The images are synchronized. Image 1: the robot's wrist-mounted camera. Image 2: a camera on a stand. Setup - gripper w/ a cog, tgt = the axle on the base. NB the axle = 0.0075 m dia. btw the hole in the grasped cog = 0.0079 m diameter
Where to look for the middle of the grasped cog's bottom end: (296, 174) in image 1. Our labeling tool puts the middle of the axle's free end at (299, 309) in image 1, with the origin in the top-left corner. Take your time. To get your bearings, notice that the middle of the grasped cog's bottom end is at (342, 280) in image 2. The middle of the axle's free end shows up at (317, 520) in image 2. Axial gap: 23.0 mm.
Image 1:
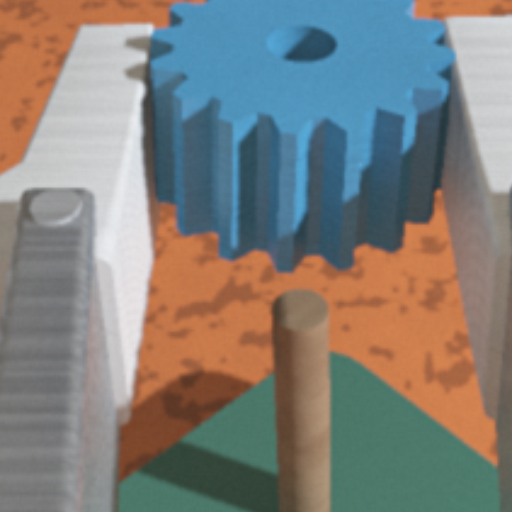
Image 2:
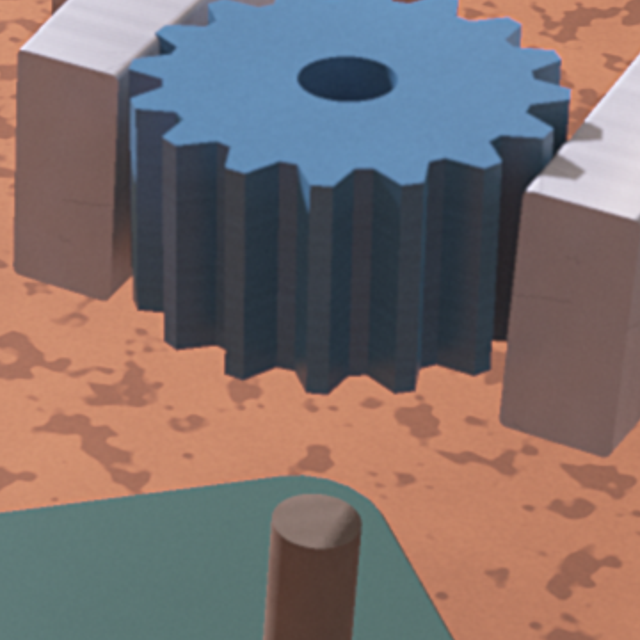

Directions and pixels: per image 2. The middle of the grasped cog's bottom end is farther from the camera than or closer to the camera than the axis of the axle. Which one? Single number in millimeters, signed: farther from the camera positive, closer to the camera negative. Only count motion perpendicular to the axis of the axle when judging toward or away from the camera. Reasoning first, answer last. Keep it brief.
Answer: Image 2: leading end at (342, 280), axle at (317, 520)
Image 1: leading end at (296, 174), axle at (299, 309)
Let g be the gap along the axis, d the offset away from image 2's camera, and s the offset to the right in image 2
s ≈ 0.5 mm
In image 2 it looks 19.4 mm out along the axis: 0.8 g + 0.59 d = 19.4
In image 1 it looks 15.5 mm out along the axis: 0.72 g - 0.65 d - 0.25 s = 15.5
Solving: g = 23.1 mm, d = 1.6 mm
=> 1.6

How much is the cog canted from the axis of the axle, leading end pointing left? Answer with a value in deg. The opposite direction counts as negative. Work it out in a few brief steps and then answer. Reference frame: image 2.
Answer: Leading end at (342, 280)
10 mm back along its center line: (345, 171)
If it were straight, that would be at (351, 173)
The difference has a component of 6.0 px left
At about 12.75 px/mm, that's 6.0 / 12.75 = 0.5 mm
Its rear end leans asin(0.5 / 10) = 3° that way, so its leading end points right
=> -3

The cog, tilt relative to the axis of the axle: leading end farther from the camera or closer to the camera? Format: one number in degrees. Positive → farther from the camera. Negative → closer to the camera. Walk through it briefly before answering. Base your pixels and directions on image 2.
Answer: Leading end at (342, 280)
10 mm back along its center line: (345, 171)
If it were straight, that would be at (351, 173)
The difference has a component of 1.3 px farther from the camera
At about 6.38 px/mm, that's 1.3 / 6.38 = 0.2 mm
Its rear end leans asin(0.2 / 10) = 1° that way, so its leading end points closer to the camera
=> -1
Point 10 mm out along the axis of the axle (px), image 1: (298, 249)
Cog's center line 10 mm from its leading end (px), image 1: (299, 104)
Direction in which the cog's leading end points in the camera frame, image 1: [-0.02, 0.87, 0.49]
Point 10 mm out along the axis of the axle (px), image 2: (324, 422)
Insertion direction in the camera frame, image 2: [-0.01, 0.87, 0.50]
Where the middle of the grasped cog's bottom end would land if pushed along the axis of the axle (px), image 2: (323, 511)
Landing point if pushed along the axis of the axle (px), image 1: (300, 317)

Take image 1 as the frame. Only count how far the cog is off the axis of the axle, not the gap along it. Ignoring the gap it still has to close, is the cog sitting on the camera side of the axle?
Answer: Yes

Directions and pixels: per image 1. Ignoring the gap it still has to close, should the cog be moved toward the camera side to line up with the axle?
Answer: No
